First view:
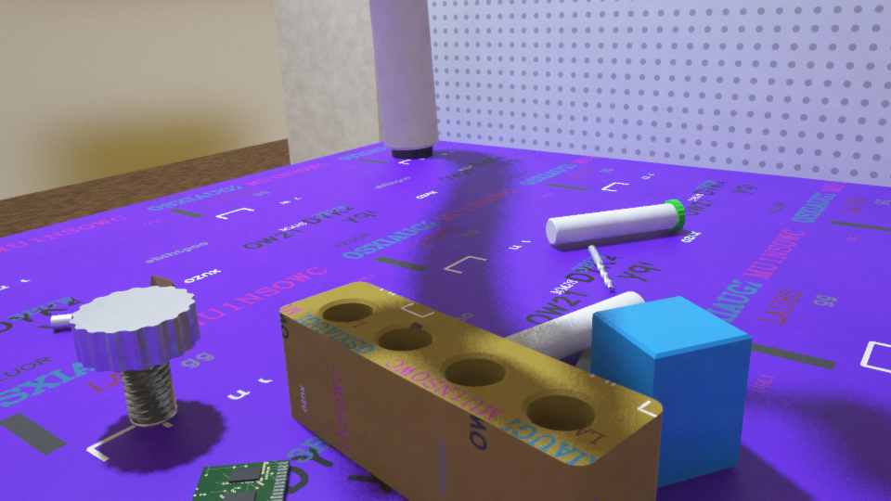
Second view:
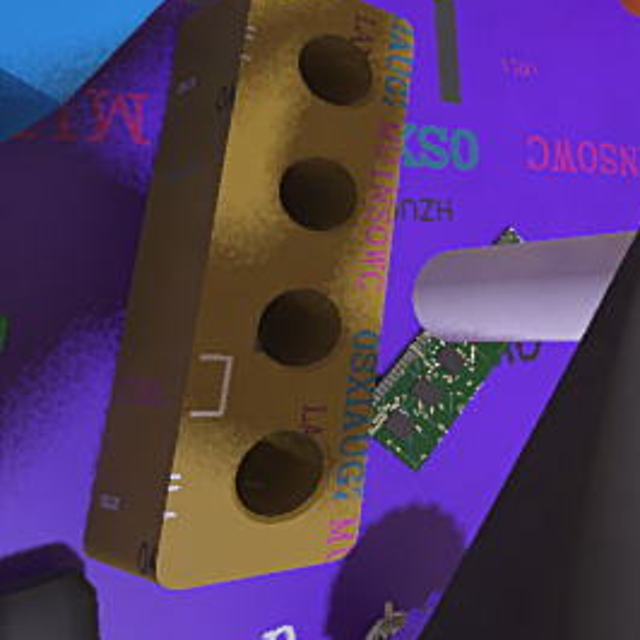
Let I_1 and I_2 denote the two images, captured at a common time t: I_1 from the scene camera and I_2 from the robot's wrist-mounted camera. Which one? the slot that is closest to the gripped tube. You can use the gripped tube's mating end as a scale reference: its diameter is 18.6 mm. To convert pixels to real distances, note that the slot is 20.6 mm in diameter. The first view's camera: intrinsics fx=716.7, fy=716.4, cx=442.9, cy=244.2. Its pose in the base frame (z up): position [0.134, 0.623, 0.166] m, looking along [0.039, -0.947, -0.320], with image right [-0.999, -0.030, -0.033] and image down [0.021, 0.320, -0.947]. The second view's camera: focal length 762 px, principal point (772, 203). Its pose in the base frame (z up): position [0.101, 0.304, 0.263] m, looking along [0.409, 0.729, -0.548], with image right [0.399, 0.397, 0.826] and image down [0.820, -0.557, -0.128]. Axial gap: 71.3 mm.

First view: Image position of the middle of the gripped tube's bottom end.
(411, 144)
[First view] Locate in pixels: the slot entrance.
(405, 336)
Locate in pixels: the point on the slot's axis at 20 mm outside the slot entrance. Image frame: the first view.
(402, 286)
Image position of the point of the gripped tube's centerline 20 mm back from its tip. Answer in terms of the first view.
(406, 85)
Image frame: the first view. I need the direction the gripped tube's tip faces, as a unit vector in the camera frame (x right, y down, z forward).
[0.08, 0.94, 0.33]
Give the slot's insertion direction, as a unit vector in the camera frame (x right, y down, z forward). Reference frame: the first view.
[0.03, 0.95, 0.32]
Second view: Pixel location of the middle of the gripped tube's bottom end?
(451, 295)
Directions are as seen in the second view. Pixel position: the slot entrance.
(304, 327)
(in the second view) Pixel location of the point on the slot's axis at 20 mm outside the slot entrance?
(343, 324)
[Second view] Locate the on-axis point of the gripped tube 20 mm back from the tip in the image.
(517, 291)
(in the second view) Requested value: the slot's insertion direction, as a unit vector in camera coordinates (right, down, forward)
[-0.83, 0.13, 0.55]
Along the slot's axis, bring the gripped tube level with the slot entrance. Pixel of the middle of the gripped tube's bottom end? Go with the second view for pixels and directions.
(286, 313)
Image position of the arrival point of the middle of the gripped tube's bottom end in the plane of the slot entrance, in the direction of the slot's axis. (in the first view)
(420, 334)
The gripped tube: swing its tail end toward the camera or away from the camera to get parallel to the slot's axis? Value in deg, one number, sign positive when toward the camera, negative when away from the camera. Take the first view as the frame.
-1
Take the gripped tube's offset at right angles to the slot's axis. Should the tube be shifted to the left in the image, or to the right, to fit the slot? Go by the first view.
It should be shifted to the left.
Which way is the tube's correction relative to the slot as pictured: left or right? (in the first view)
Left
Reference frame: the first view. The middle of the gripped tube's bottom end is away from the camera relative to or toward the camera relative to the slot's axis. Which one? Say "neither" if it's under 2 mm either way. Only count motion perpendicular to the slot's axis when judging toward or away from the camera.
neither
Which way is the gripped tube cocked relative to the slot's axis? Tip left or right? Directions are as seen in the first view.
Right
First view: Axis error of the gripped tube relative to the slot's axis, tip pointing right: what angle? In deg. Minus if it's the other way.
3
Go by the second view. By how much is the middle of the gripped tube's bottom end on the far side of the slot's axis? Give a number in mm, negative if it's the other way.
-4.2
